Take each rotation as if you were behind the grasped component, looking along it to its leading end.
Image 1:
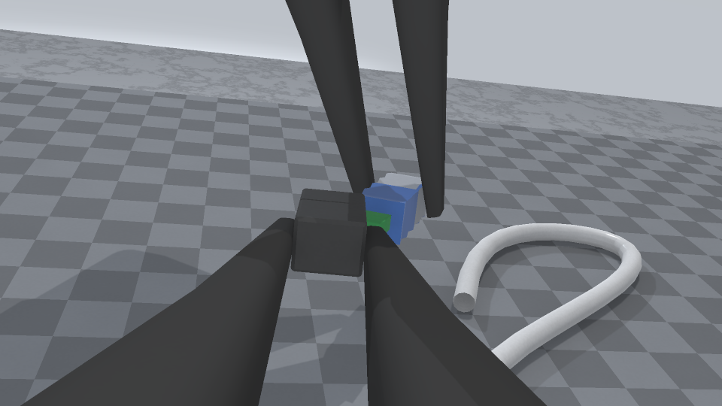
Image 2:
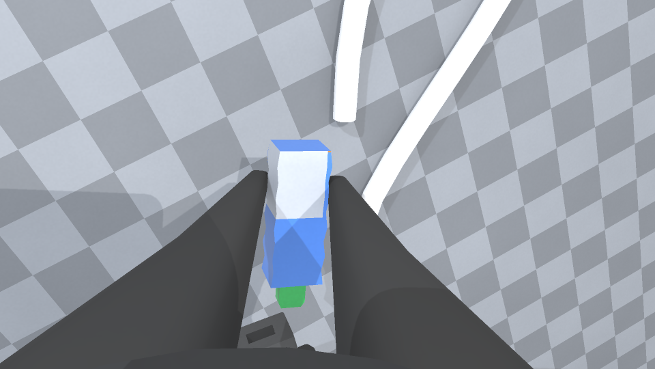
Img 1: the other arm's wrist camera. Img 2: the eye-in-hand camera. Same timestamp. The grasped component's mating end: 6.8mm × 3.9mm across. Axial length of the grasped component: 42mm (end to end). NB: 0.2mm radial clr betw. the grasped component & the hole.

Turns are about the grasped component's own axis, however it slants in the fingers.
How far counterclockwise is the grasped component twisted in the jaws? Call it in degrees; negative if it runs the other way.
15.9
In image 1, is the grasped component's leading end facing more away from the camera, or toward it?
Toward
